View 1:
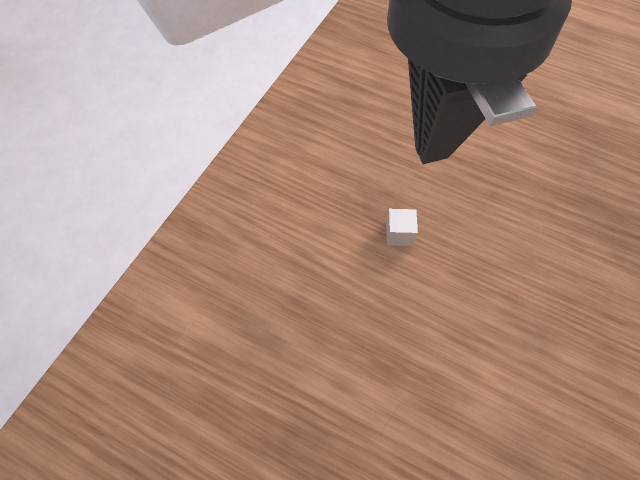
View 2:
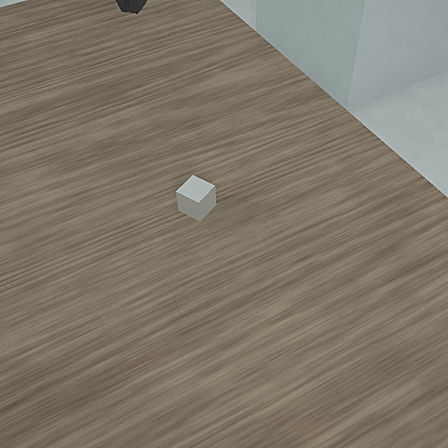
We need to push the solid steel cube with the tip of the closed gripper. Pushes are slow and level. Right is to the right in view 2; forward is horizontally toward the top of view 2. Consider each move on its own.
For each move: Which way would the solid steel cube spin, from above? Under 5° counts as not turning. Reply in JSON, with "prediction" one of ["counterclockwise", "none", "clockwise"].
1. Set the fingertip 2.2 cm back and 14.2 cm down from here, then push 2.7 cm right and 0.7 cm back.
{"prediction": "counterclockwise"}
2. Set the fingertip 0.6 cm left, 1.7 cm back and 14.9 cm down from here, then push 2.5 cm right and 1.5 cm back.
{"prediction": "counterclockwise"}
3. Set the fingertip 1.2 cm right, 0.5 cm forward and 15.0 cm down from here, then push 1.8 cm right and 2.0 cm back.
{"prediction": "clockwise"}
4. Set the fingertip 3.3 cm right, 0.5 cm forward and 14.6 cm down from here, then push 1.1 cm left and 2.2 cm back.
{"prediction": "counterclockwise"}
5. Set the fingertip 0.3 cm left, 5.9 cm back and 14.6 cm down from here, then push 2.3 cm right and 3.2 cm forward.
{"prediction": "clockwise"}
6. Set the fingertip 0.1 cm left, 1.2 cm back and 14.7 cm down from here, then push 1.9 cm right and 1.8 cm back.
{"prediction": "counterclockwise"}
